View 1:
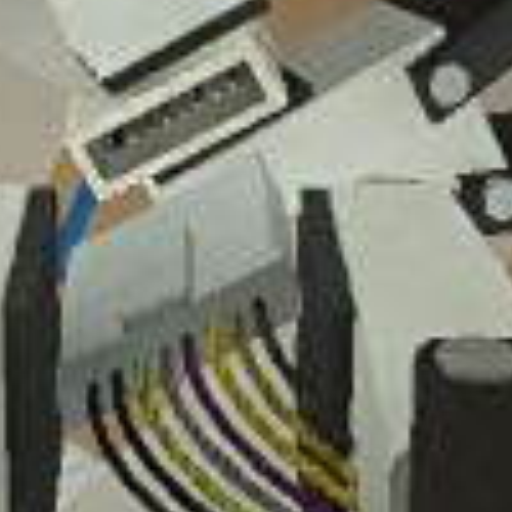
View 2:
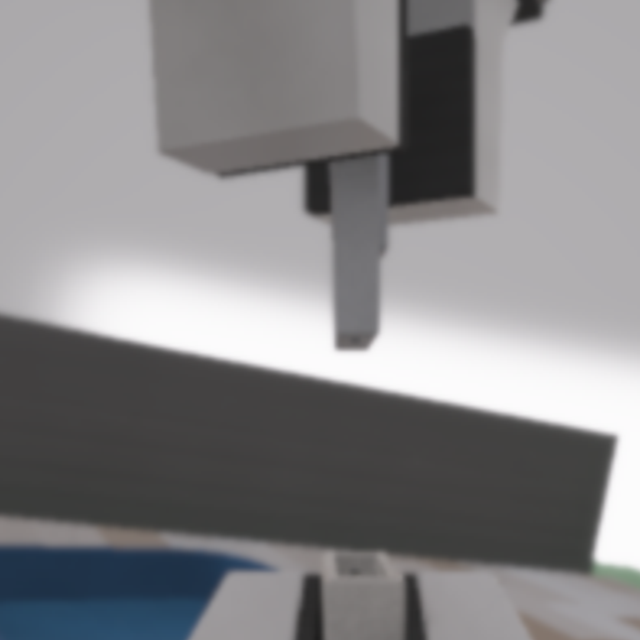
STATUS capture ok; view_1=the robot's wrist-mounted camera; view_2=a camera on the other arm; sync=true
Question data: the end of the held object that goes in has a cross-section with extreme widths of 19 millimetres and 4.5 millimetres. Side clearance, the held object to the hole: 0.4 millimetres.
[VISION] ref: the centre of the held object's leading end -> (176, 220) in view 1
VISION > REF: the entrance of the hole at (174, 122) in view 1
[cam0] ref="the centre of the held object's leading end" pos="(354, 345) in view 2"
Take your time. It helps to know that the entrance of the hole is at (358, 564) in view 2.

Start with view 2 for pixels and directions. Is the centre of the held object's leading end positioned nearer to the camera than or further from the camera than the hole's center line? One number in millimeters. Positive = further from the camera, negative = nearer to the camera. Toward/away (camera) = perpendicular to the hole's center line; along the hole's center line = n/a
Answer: -0.1
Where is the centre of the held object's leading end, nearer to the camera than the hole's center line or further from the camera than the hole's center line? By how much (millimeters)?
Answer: Nearer, 0.1 mm
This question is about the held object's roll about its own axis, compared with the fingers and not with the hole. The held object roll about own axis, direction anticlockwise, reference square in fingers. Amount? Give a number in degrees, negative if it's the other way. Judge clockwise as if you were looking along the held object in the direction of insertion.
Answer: 29
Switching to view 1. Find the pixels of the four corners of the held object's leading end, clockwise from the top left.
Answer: (71, 247), (258, 150), (282, 192), (96, 288)
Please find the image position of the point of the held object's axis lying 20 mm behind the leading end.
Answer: (175, 327)
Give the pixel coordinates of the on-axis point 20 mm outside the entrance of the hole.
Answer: (175, 197)
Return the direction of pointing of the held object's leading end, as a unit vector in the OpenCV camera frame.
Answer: [-0.01, -0.27, 0.96]
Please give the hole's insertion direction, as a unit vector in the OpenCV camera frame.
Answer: [-0.02, -0.27, 0.96]
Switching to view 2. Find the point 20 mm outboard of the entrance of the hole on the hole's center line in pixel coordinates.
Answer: (356, 387)
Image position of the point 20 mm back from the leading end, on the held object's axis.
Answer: (353, 168)
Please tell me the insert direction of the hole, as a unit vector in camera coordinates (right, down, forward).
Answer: [0.01, 1.00, 0.01]
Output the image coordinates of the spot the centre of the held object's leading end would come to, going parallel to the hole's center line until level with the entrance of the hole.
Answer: (357, 564)
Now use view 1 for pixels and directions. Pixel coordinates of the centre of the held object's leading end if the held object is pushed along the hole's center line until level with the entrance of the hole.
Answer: (175, 123)
